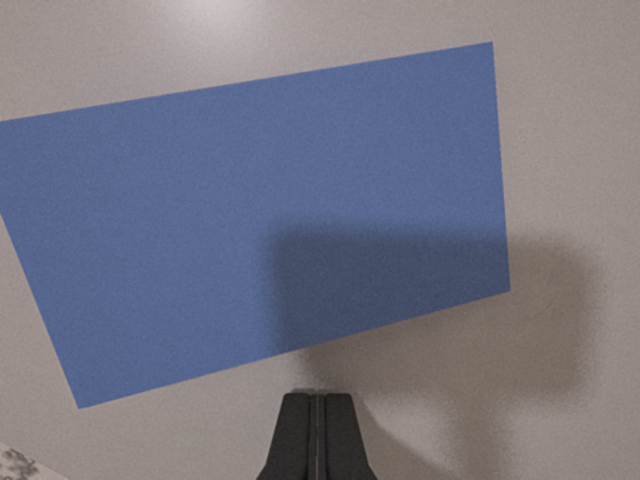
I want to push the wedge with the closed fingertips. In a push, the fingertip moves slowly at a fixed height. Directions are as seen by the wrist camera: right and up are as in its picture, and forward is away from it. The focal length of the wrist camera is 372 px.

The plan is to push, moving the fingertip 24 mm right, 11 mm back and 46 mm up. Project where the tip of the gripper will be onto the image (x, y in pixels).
[423, 234]

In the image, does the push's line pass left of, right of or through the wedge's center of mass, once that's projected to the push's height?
Right of it

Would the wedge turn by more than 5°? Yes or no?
Yes
